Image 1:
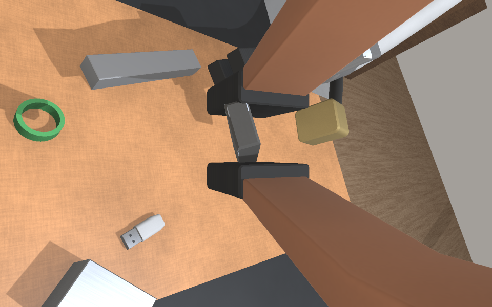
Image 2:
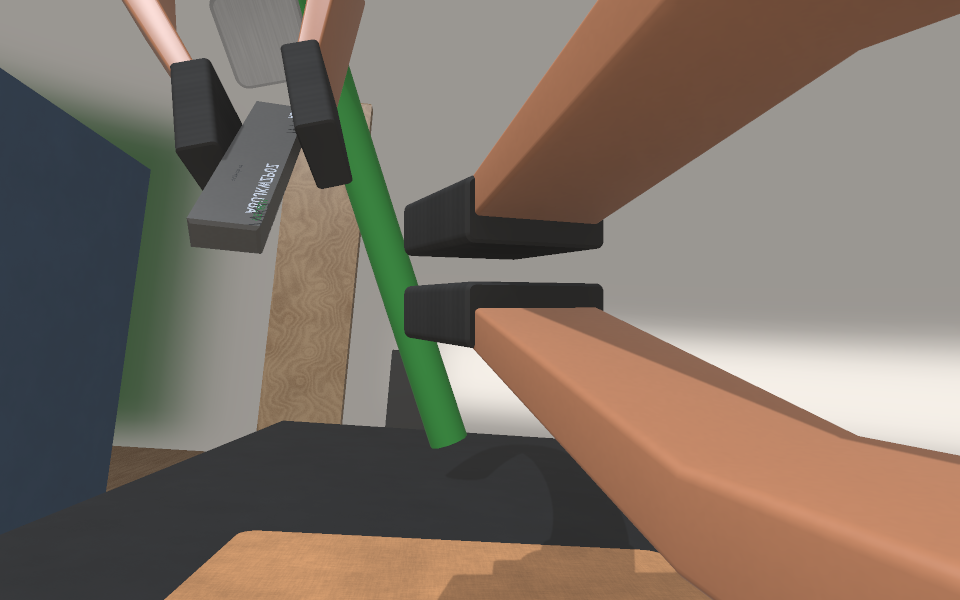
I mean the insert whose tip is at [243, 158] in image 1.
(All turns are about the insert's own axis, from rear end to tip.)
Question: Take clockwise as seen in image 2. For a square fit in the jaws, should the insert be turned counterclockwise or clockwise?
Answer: counterclockwise
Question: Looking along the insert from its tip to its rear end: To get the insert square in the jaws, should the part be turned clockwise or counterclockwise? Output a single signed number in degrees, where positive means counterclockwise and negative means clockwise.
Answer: 16
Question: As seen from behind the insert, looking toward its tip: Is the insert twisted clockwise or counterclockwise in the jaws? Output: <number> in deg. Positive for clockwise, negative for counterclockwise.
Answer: -16
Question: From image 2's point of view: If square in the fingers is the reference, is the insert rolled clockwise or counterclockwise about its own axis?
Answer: clockwise
